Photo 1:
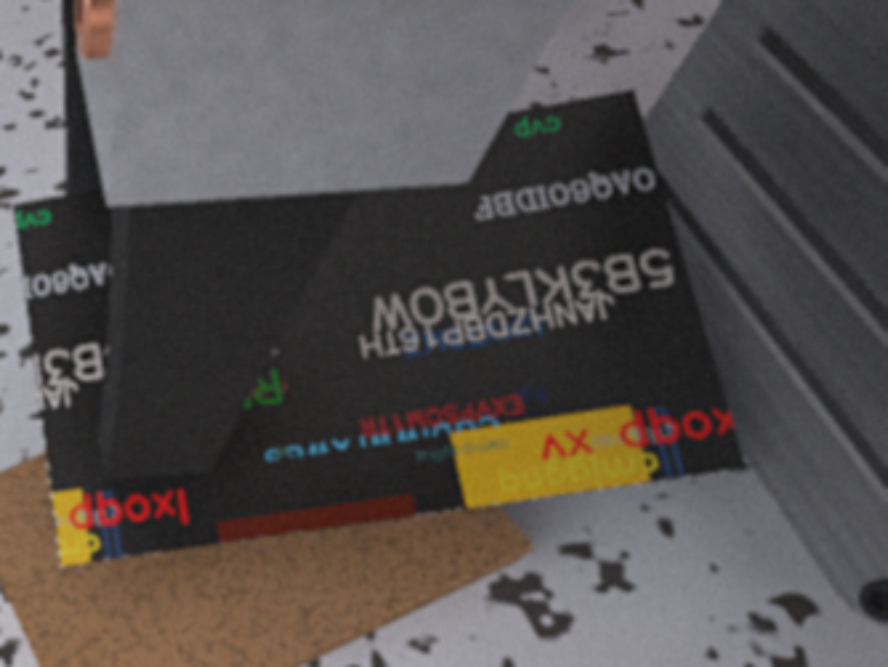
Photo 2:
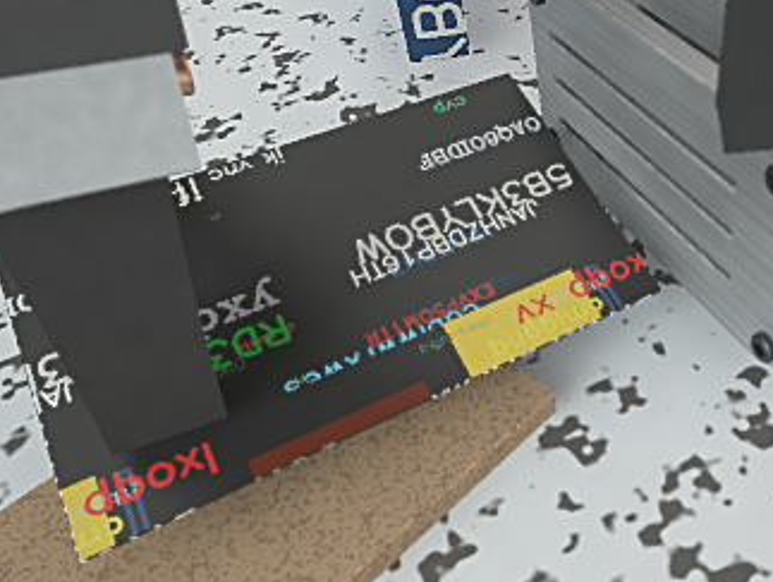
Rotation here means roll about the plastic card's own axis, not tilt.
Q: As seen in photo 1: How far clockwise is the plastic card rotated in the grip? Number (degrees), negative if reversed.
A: 17
